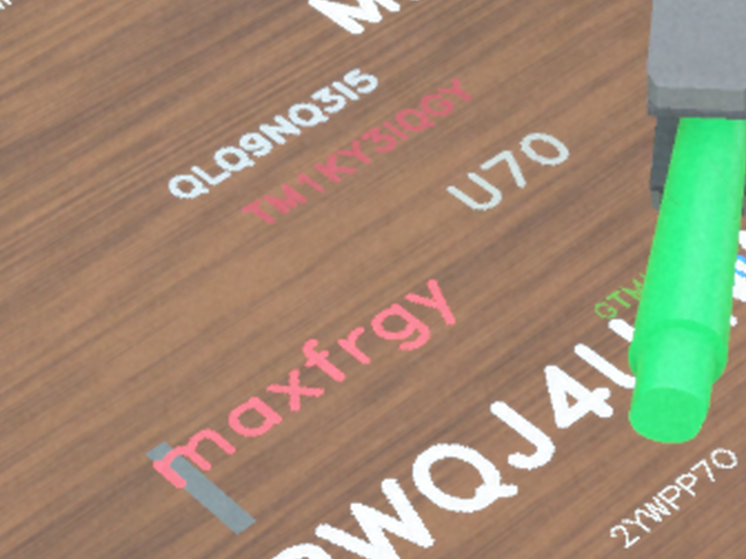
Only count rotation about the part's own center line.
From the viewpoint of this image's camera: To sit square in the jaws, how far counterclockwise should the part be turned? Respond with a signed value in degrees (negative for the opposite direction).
14.0
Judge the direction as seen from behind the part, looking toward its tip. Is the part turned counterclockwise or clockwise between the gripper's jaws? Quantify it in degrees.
14.0° counterclockwise
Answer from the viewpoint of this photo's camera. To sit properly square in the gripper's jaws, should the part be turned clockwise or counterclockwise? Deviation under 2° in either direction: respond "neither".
counterclockwise
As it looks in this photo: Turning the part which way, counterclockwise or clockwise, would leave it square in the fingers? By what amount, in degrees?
14.0° counterclockwise
